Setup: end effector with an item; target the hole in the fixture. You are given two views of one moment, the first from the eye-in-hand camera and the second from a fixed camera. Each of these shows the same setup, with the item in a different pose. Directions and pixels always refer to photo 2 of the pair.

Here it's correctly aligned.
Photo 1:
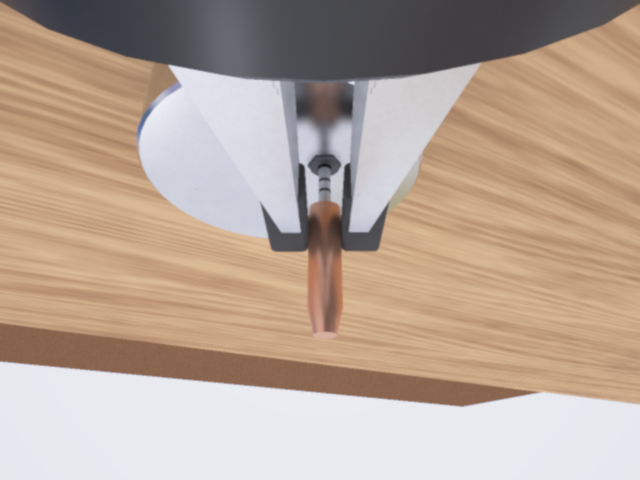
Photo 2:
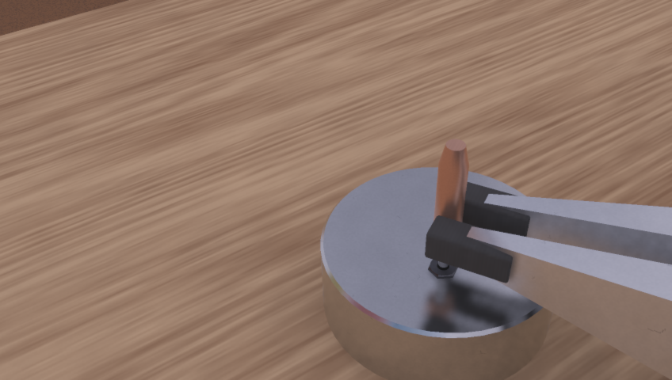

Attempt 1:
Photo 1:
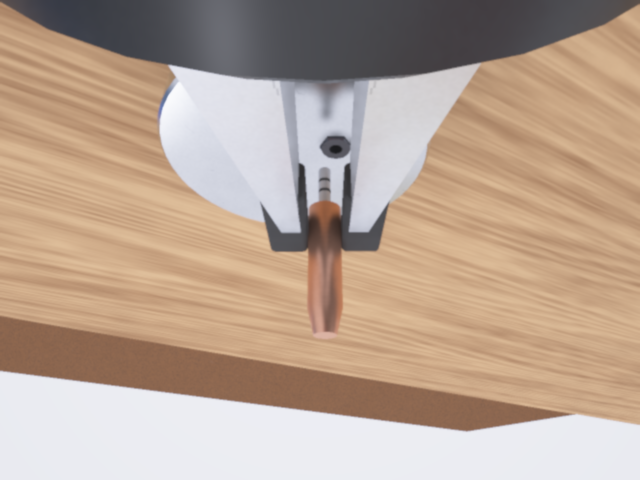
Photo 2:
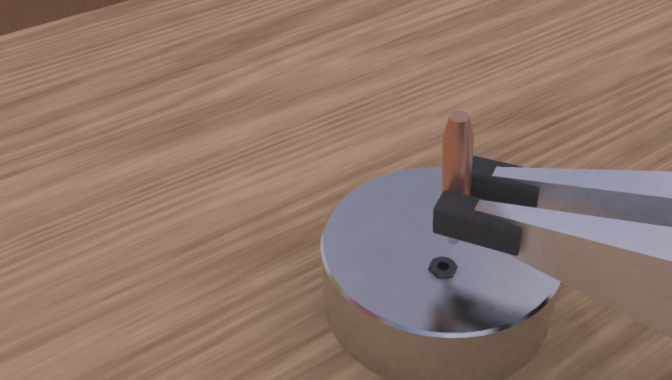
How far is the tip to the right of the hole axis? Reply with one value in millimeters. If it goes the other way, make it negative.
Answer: 2.5
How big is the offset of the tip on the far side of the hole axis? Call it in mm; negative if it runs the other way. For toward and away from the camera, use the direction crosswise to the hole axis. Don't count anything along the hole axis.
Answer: 2.7
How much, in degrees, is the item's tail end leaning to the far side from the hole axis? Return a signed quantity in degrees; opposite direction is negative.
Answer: -0.9
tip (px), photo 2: [453, 241]
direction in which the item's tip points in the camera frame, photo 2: [0.08, 0.76, 0.64]

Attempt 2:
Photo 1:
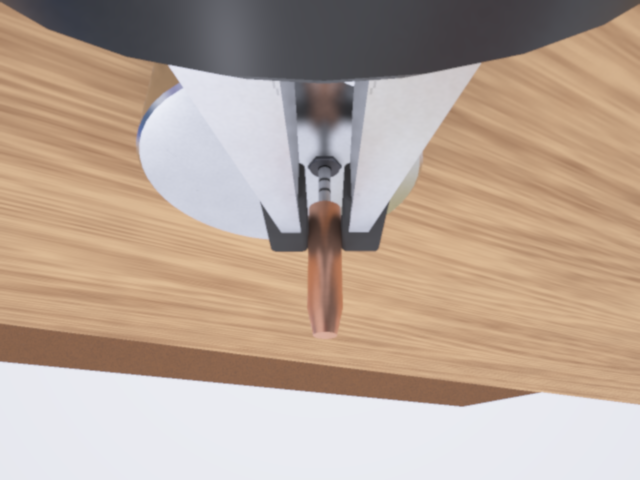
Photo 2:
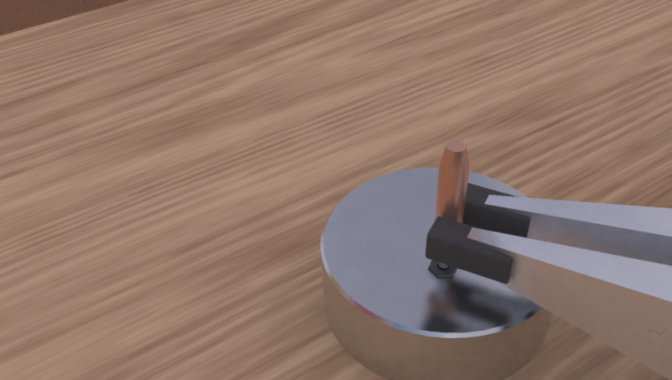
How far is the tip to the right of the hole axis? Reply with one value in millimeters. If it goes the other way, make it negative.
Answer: 0.2
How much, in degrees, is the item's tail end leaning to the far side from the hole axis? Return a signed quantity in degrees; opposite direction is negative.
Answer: 0.0
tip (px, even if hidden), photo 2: [443, 265]
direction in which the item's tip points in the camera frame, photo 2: [0.03, 0.77, 0.64]

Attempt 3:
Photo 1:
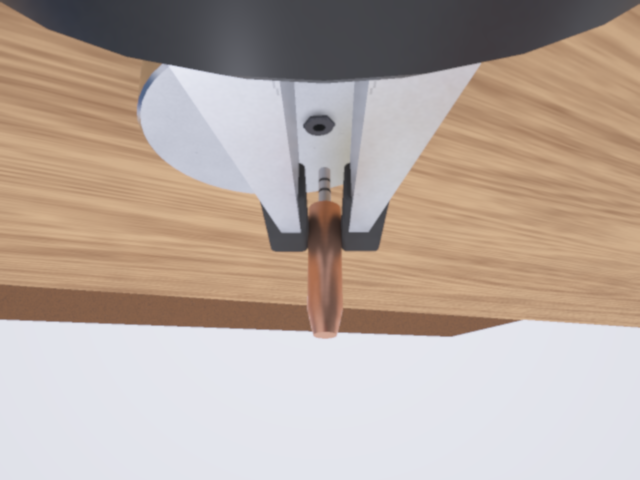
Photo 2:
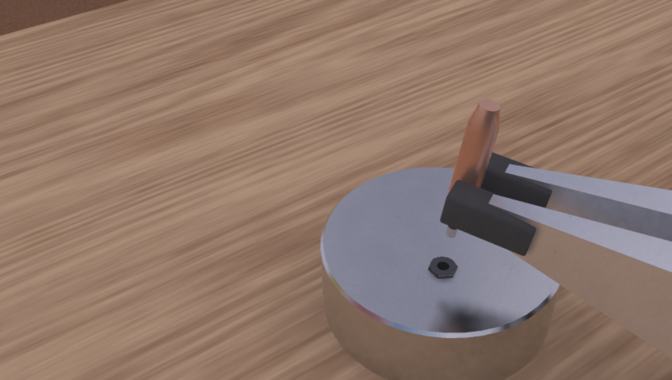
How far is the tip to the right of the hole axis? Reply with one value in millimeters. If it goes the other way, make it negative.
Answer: 1.3
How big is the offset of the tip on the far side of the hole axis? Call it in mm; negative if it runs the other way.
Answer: -1.2
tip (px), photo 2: [450, 235]
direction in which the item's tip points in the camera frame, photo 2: [-0.11, 0.76, 0.64]
